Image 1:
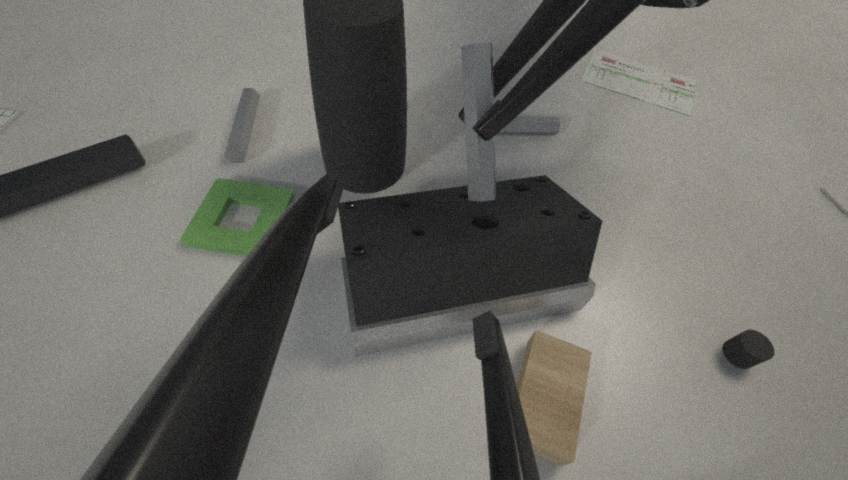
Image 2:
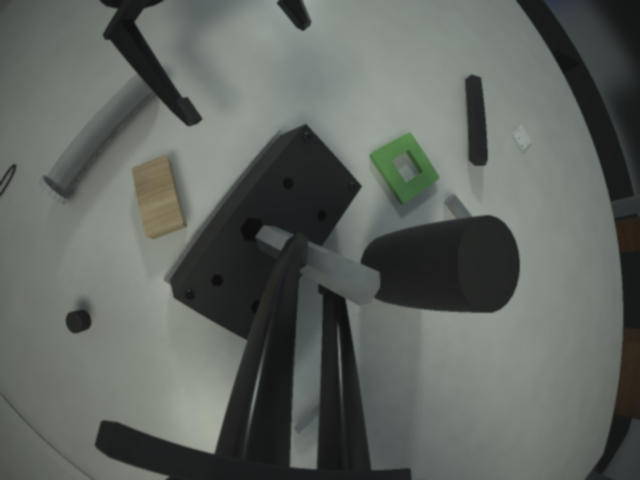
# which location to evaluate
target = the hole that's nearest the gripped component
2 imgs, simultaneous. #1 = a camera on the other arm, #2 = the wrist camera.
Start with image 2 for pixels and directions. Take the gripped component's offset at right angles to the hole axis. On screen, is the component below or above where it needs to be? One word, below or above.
below
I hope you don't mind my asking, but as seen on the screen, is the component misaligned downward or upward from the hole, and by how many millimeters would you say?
Downward, 1.3 mm
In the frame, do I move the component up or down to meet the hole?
up
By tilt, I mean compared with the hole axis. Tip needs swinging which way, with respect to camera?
Away from the camera.
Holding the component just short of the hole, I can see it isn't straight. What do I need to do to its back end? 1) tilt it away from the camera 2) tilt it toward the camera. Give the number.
2
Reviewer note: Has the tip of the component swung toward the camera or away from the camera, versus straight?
The tip has swung 14° toward the camera.
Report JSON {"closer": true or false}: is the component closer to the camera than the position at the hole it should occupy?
{"closer": false}
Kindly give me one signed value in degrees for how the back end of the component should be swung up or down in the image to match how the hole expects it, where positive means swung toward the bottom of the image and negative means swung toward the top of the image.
-5°
